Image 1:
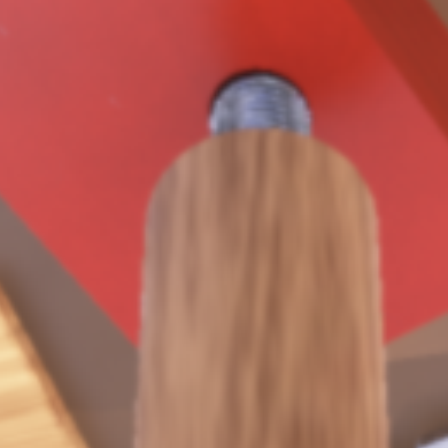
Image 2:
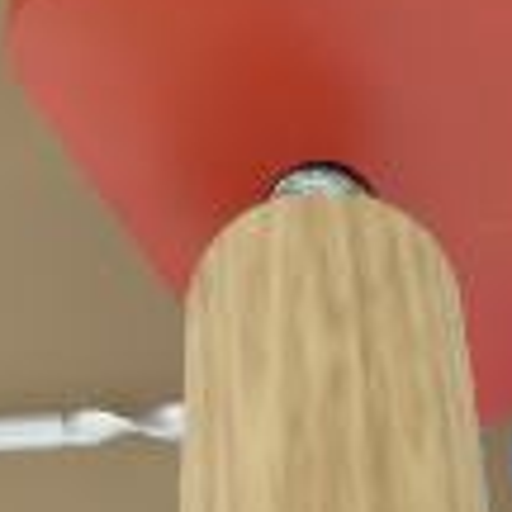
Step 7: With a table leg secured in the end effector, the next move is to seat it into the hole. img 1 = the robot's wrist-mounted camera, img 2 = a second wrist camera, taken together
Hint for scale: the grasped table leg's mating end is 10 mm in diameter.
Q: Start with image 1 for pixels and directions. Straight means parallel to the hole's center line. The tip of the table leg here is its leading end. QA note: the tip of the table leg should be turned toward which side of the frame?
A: Right
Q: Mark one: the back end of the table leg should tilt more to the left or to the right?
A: left
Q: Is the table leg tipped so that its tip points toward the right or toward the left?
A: Its tip points toward the left.
